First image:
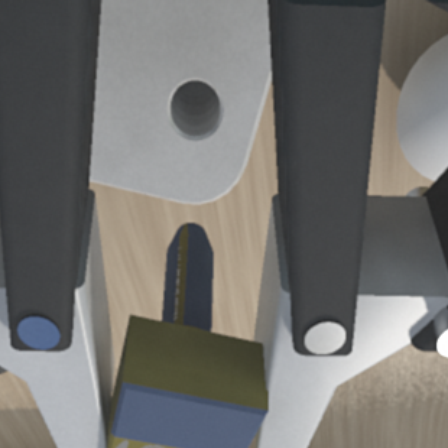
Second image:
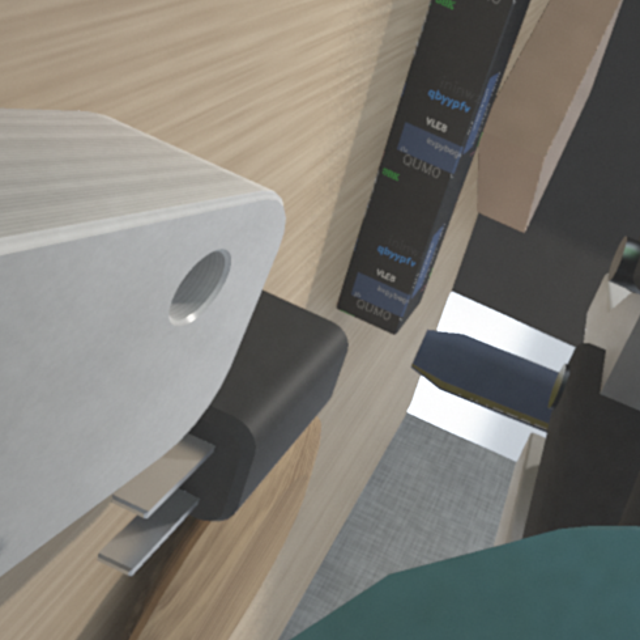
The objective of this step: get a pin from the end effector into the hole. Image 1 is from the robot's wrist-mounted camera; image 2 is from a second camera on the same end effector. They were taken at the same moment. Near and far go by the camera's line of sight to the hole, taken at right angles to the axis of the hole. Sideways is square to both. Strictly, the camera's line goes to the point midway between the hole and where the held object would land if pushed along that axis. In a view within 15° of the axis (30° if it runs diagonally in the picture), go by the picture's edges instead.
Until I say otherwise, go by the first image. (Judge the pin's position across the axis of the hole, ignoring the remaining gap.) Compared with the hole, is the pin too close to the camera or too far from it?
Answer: Too far
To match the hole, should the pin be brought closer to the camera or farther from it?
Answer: Closer
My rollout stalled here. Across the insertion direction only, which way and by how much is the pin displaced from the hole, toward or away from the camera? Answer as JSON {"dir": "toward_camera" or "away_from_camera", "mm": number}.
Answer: {"dir": "away_from_camera", "mm": 7.2}
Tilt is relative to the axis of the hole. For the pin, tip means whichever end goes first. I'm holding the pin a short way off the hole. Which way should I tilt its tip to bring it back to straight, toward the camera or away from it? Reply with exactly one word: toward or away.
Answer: away
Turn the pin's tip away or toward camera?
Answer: away
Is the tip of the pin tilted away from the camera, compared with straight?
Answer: No
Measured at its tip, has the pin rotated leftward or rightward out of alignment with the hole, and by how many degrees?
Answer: Rightward, 2.2°
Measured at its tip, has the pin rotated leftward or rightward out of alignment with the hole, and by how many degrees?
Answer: Rightward, 2.2°
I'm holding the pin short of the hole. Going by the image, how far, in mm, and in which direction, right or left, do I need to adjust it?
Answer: 0.8 mm, right
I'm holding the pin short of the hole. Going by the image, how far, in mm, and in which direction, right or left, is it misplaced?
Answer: 0.8 mm, left
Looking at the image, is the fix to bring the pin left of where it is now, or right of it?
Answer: The fix is to bring it right.
